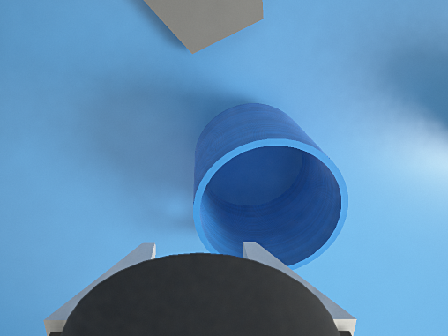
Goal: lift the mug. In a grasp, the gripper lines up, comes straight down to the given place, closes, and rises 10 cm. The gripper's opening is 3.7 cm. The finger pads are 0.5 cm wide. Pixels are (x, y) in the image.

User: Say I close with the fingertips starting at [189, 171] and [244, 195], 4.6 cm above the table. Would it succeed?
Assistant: Yes
